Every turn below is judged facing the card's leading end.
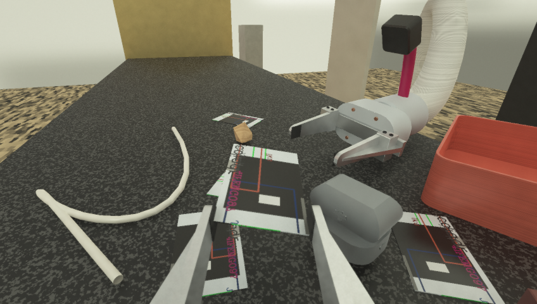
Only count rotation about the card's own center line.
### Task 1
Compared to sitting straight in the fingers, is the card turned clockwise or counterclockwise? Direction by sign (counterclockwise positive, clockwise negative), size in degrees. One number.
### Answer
9.2

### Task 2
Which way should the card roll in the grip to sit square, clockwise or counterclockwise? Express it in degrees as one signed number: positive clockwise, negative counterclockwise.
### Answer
9.2
